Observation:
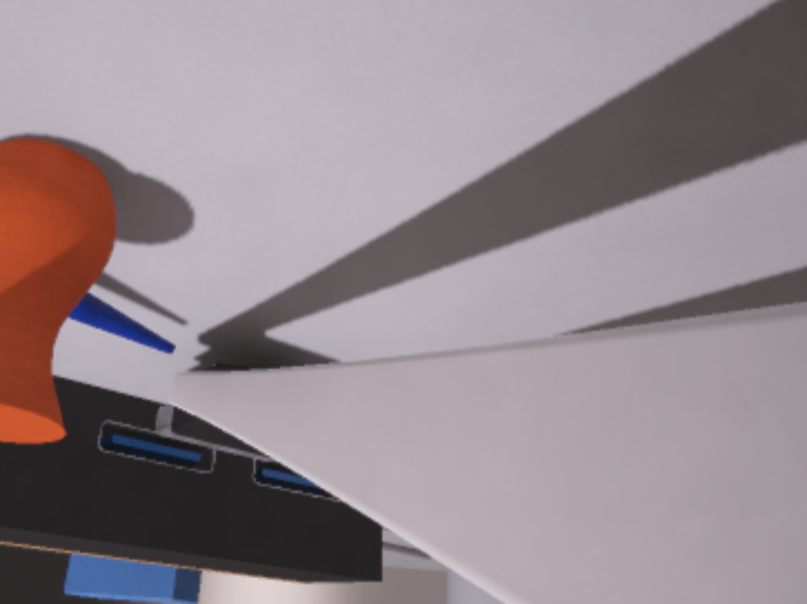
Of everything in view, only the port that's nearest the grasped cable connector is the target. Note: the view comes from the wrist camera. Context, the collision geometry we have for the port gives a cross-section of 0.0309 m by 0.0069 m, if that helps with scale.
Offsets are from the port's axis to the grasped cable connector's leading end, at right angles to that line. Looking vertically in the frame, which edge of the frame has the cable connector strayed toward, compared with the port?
The bottom edge
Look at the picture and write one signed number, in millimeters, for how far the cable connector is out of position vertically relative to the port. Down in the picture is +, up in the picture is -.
+1.9 mm
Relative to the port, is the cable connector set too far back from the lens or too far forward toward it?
Too far back from the lens, 3.2 mm.
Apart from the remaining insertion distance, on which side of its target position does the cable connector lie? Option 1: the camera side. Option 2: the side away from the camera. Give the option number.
2
